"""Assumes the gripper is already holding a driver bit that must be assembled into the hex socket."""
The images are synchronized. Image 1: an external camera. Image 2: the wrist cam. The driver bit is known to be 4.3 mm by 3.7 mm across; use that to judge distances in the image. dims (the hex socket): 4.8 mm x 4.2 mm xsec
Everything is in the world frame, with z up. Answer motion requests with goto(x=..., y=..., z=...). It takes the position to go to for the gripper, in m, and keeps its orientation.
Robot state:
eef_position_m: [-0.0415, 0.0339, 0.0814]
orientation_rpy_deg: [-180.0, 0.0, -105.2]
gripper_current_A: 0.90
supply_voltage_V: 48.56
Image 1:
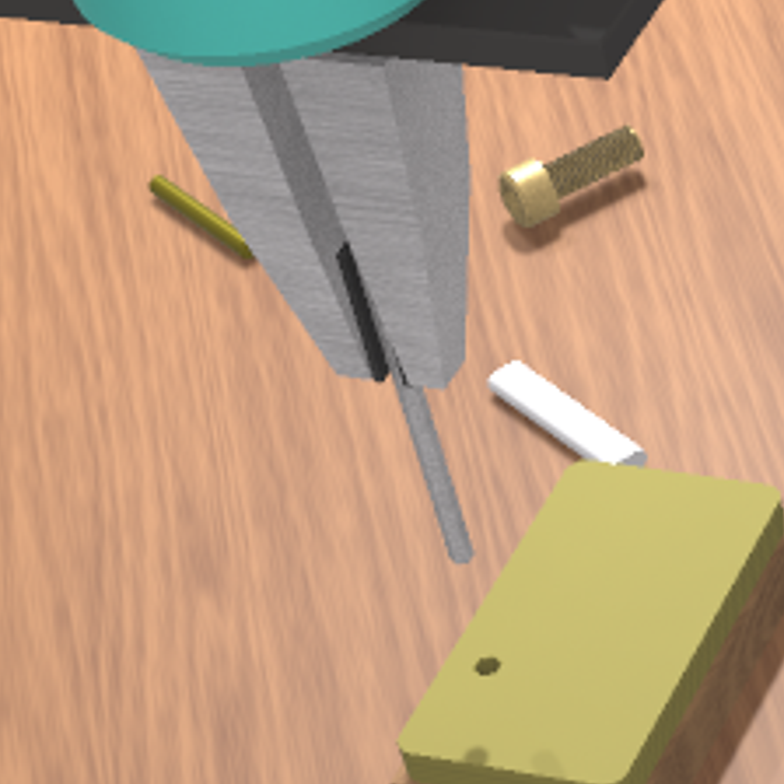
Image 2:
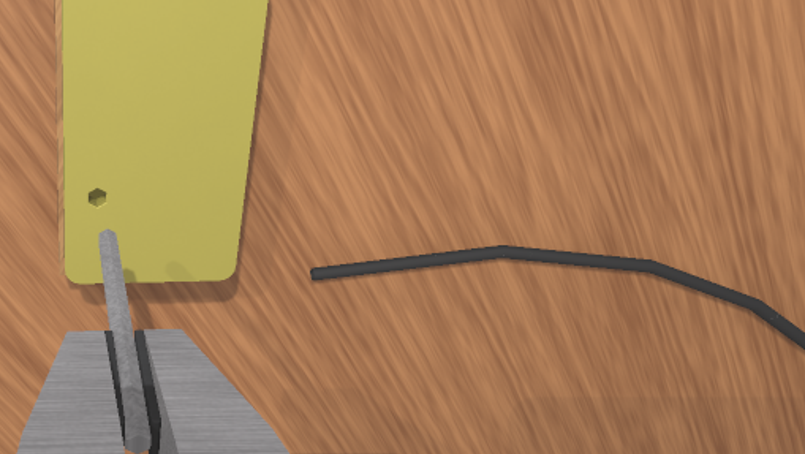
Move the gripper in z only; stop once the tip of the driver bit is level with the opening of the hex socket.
goto(x=-0.0415, y=0.0339, z=0.0579)
